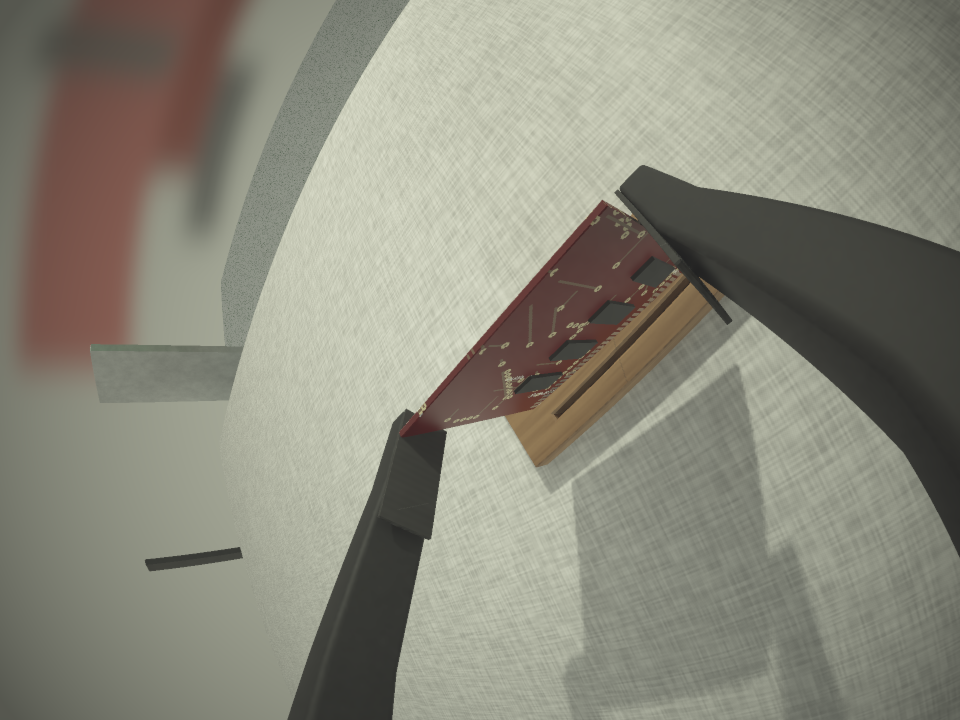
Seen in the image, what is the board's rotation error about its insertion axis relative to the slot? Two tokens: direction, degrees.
clockwise 4

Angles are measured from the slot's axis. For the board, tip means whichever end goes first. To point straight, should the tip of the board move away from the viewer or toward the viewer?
toward

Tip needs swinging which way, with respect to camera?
Toward the camera.

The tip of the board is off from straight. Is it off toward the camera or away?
away

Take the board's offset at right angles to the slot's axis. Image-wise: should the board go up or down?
Down

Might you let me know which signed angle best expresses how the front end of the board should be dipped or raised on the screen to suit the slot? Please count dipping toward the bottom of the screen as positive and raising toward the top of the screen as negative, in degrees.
+3°

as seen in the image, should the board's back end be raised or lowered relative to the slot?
it should be raised.
